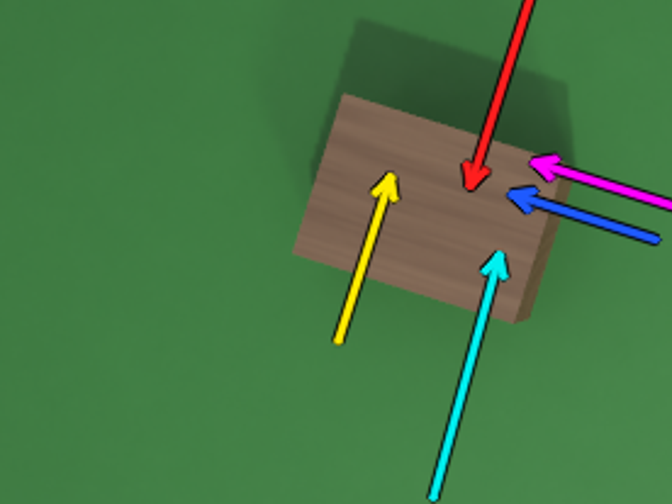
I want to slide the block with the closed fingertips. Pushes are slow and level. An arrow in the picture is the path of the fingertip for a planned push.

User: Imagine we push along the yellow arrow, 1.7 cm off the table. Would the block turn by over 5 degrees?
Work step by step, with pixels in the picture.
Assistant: The push goes from (338, 341) to (390, 177).
In the picture, it goes mostly up.
The center of mass is at (439, 210). Projected to the push's height, it's at (433, 209).
The push's line passes left of the center of mass.
Pushing up, left of the center of mass, turns it clockwise.
Answer: Yes.
